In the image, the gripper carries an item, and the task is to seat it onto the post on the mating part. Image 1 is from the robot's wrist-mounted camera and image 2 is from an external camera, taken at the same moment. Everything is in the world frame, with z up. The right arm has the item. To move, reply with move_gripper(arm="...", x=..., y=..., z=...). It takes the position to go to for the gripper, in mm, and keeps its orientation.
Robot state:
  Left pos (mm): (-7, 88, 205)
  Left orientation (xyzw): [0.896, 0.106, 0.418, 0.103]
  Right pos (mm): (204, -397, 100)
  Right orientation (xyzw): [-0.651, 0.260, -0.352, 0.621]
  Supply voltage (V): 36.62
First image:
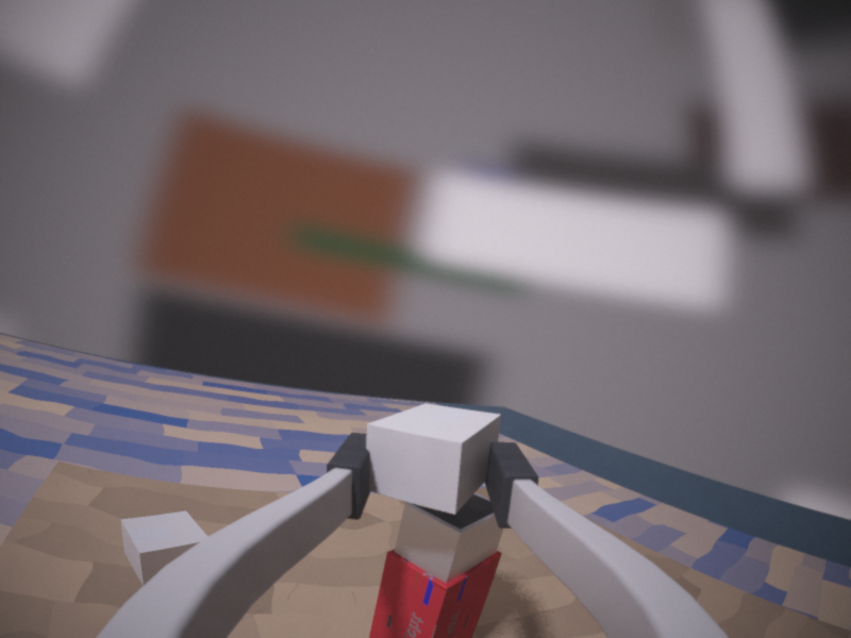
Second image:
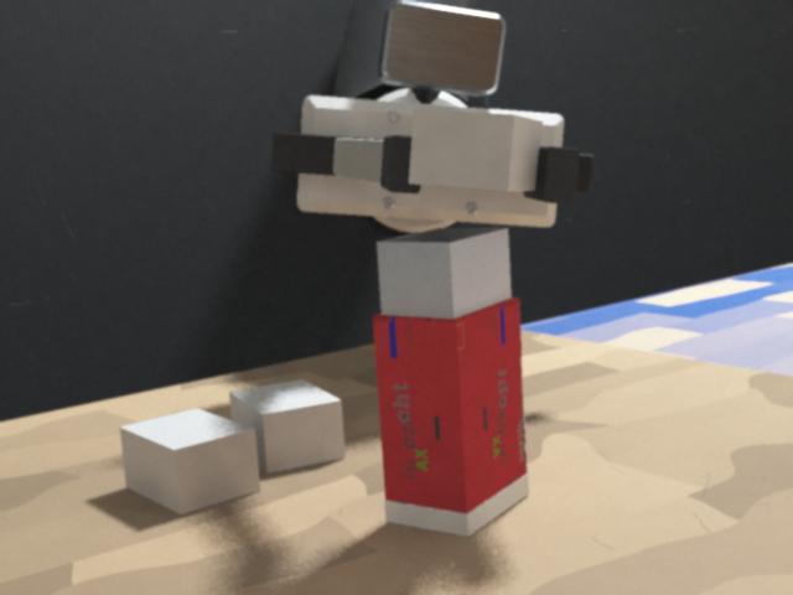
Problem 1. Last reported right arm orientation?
[-0.651, 0.260, -0.352, 0.621]
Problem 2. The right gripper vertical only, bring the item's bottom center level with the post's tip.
move_gripper(arm="right", x=204, y=-397, z=88)
